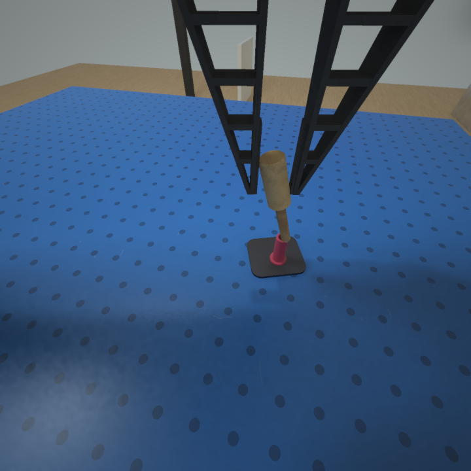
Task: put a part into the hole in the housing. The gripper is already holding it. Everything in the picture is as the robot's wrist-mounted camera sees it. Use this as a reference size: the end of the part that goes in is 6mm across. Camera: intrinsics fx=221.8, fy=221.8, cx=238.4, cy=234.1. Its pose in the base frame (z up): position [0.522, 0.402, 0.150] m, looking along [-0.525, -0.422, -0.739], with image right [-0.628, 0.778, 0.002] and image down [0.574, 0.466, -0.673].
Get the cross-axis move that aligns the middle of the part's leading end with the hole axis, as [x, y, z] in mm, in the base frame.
[-7.8, -6.3, 0.0]
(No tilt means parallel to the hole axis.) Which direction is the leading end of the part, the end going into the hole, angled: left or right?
right
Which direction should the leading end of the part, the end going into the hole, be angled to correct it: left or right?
left
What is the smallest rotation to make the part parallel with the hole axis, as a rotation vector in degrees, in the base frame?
[-12, -10, 0]
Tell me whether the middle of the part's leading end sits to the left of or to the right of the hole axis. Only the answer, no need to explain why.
Right
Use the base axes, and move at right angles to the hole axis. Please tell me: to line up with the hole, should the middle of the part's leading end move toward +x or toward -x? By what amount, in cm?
-x, 0.8 cm
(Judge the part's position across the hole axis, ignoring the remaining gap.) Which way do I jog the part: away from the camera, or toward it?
away
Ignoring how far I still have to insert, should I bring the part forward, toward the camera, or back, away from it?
I should bring it back.
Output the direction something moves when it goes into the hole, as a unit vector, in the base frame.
[0.00, 0.00, -1.00]
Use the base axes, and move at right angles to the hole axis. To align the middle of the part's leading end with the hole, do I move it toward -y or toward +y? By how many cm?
-y, 0.6 cm
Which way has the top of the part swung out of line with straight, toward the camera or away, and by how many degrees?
Toward the camera, 5°
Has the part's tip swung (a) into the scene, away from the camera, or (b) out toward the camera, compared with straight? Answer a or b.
a
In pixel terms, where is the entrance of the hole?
(282,237)
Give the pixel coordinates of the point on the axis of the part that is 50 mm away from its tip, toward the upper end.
(275,181)
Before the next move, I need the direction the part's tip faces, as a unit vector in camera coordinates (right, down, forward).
[0.26, 0.64, 0.72]
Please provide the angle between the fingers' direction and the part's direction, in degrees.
15°
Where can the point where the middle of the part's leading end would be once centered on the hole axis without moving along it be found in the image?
(284,230)
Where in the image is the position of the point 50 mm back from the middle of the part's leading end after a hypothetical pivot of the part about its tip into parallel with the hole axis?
(302,177)
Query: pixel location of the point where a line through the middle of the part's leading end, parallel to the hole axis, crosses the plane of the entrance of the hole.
(284,247)
